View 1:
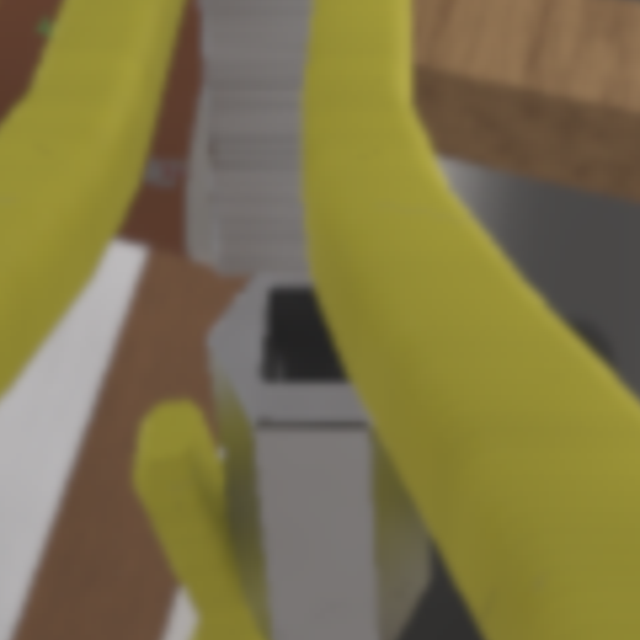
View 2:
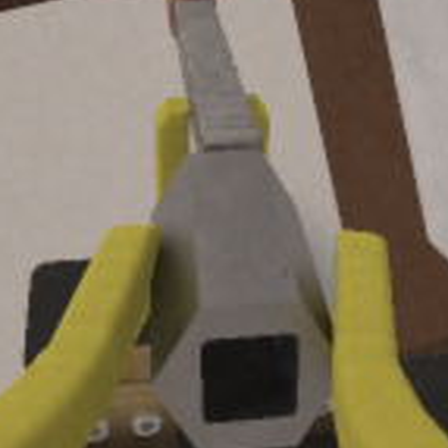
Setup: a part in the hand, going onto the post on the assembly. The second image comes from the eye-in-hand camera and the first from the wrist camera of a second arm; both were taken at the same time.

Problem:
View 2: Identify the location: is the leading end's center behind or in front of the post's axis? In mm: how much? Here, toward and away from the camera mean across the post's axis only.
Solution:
in front, 2.2 mm
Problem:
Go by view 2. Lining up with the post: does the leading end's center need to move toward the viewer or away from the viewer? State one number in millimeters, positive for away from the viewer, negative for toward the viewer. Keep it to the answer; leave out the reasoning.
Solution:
2.2
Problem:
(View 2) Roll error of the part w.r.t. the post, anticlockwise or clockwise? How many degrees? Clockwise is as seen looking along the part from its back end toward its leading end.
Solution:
0 degrees
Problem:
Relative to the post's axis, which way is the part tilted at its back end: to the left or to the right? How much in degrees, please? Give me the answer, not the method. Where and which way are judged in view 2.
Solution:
left, 2 degrees
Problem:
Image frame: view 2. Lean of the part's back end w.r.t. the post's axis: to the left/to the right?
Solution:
left
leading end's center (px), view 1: [316, 333]
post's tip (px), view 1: [275, 226]
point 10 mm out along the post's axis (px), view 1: [278, 339]
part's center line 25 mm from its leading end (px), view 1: [331, 571]
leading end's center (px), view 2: [224, 207]
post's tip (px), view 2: [233, 170]
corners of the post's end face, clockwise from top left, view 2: [204, 144], [263, 141], [262, 195], [204, 199]
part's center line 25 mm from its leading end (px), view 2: [249, 373]
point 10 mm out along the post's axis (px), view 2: [245, 213]
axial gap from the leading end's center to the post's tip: 11.8 mm
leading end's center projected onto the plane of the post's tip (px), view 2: [213, 156]
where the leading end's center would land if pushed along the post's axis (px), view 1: [314, 202]
